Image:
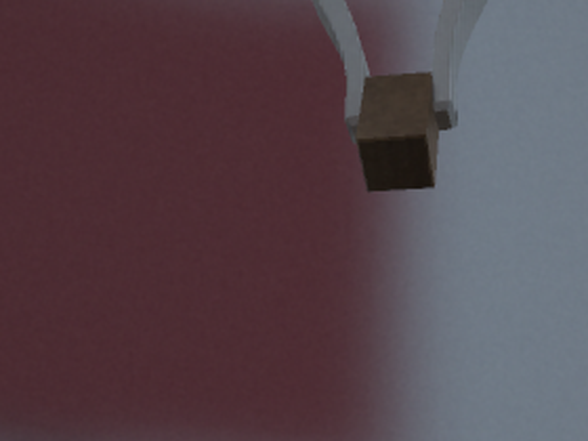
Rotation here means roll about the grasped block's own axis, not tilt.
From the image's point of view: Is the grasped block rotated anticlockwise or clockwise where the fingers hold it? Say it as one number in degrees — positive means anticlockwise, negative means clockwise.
-4
